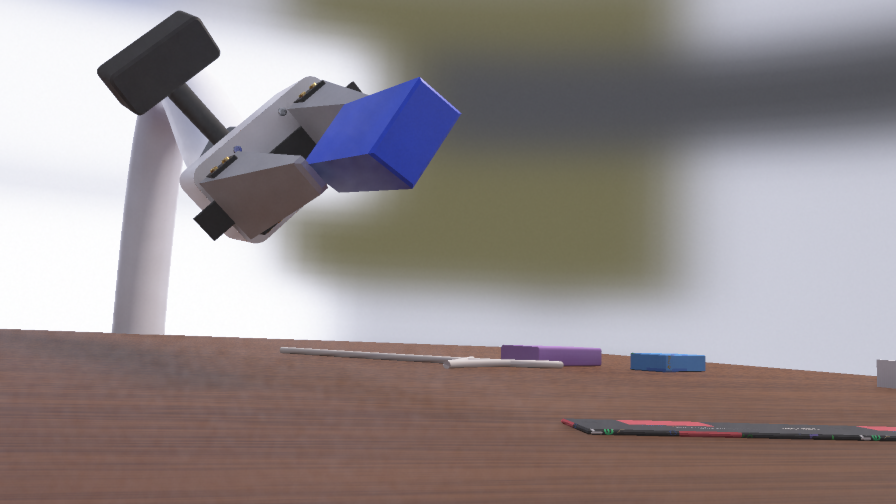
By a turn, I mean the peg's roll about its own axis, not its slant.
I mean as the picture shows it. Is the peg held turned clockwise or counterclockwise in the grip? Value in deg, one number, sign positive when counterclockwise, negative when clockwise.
+13
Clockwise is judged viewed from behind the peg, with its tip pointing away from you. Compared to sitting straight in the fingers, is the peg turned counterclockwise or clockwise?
clockwise
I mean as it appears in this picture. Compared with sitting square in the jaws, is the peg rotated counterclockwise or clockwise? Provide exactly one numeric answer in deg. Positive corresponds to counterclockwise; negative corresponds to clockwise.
+13
